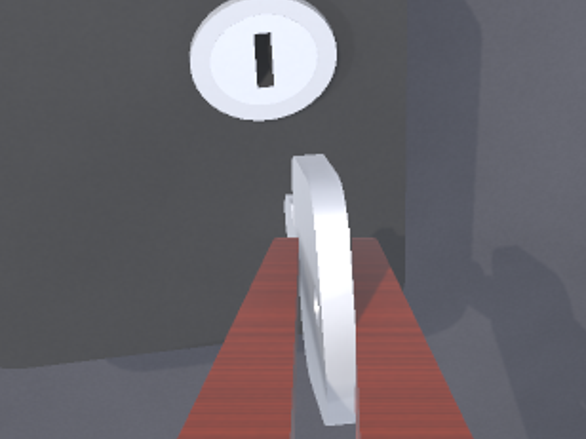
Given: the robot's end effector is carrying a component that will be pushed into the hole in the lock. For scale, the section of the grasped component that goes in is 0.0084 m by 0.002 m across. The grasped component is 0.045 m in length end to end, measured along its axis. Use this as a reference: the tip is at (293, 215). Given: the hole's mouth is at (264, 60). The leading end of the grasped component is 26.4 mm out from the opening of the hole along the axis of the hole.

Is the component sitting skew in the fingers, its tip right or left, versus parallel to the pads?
left
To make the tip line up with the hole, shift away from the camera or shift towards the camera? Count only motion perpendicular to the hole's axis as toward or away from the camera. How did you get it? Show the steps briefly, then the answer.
Tip at (293, 215), hole at (264, 60)
Gap along the axis ≈ 26.4 mm
Pushed straight in, it lands at (268, 92)
Its miss has a component of 31.9 px away from the camera
Scale that way ≈ 6.15 px/mm
Offset = 31.9 / 6.15 = 5.2 mm
So: towards
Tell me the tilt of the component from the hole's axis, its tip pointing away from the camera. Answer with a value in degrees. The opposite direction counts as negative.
27
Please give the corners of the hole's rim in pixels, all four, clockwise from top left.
(253, 33), (270, 32), (274, 86), (257, 88)
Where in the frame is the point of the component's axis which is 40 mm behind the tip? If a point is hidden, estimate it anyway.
(332, 303)
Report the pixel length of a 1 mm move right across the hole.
7.5
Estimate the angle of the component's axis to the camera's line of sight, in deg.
13 degrees
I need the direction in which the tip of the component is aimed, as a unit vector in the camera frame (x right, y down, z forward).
[-0.11, -0.22, 0.97]
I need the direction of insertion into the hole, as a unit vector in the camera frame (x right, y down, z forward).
[-0.14, -0.64, 0.75]
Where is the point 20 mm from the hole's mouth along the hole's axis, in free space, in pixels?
(281, 150)
